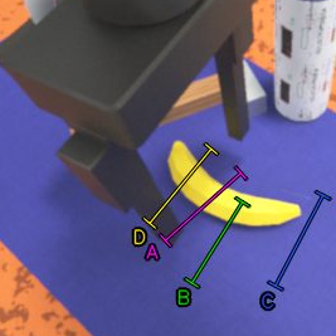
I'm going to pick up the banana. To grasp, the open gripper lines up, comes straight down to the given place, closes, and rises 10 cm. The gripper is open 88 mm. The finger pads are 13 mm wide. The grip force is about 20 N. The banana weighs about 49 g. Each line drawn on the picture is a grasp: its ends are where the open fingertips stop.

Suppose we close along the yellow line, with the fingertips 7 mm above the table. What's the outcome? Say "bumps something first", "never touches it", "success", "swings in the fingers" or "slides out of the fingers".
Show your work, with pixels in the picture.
Open fingertips: (149, 223) and (211, 149)
Way in: clear.
The fingers overlap it by 16 mm from their tips.
Width at the pads: 29 mm
Once gripped, the pads press on it about 10° from head-on.
Weight: about 49 g
Center of mass: (219, 192), 35 mm horizontally from the middle of where it's gripped
The pads can hold that.
Answer: success
